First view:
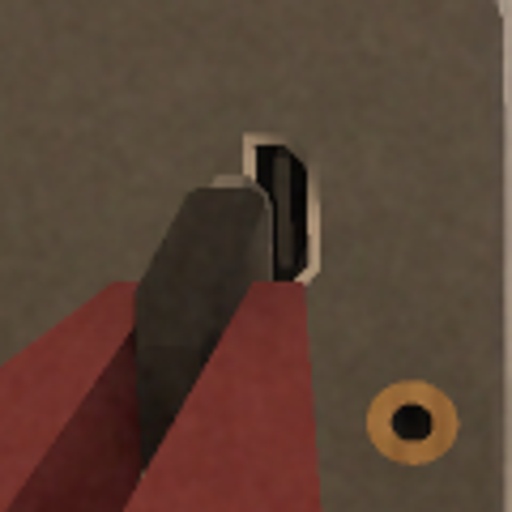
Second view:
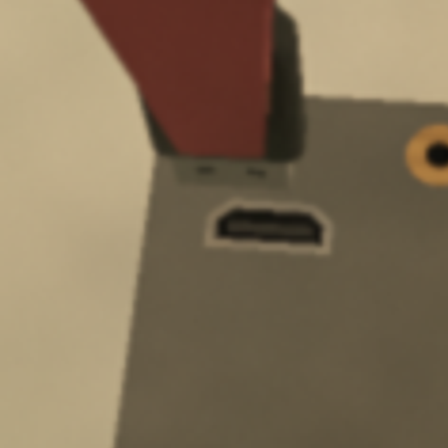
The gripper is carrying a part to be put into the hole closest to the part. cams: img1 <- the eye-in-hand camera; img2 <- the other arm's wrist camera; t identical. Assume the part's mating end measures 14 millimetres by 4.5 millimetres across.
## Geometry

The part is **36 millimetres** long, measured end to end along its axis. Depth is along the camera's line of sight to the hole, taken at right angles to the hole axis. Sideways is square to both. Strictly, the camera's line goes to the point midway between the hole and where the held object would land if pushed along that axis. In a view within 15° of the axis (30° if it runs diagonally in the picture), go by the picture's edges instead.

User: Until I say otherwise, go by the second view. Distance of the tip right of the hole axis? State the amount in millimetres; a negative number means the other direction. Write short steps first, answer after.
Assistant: Tip at (236, 171), hole at (269, 226)
Gap along the axis ≈ 15.9 mm
Pushed straight in, it lands at (246, 229)
Its miss has a component of 23.3 px left
Scale that way ≈ 7.62 px/mm
Offset = 23.3 / 7.62 = 3.1 mm
Answer: -3.1

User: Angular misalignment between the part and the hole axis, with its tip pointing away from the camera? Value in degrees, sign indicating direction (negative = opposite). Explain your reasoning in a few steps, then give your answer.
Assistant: If it were straight, the part would be seen about 29° from end-on
It's seen about 29° from end-on
Its rear end leans 29 - 29 = 0°
Answer: 0

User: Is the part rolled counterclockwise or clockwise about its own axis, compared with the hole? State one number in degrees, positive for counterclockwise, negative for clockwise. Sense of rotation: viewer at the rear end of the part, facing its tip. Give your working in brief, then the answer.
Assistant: Across its tip, its midline runs from (179, 168) to (292, 174)
Matched to the hole, that would run from (179, 168) to (292, 175)
So it's rolled about 1° counterclockwise
Answer: 1
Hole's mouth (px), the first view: (282, 215)
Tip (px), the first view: (247, 247)
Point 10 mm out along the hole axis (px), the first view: (266, 254)
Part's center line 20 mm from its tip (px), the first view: (208, 336)
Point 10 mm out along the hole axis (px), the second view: (264, 190)
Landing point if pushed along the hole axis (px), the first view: (273, 186)

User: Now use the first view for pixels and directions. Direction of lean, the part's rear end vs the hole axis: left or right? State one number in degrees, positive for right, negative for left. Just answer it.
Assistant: 0

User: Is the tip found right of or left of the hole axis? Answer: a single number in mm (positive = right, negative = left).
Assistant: -1.9

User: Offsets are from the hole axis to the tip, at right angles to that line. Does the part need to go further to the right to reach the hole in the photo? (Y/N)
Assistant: Y
